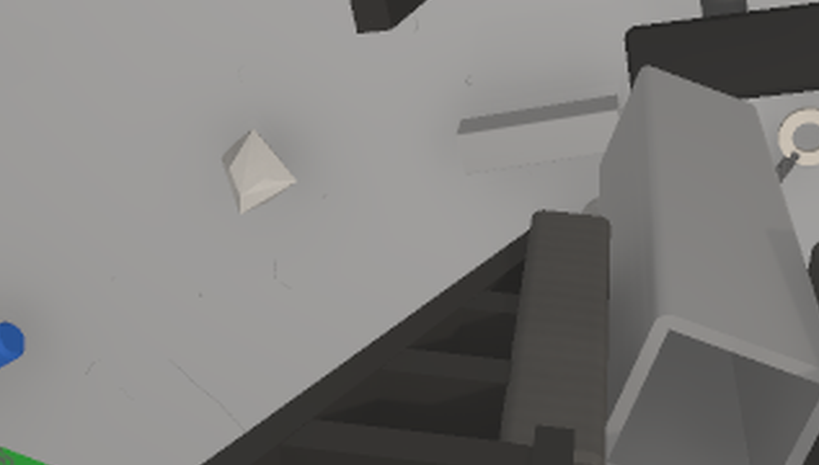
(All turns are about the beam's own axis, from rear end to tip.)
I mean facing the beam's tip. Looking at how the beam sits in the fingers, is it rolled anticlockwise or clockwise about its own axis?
anticlockwise
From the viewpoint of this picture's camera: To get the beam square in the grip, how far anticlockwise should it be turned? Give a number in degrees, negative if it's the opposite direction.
15
